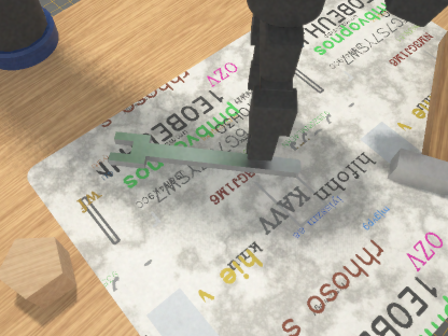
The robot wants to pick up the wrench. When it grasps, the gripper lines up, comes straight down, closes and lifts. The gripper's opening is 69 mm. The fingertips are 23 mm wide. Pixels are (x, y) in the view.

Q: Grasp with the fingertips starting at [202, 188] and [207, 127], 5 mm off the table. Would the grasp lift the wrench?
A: Yes
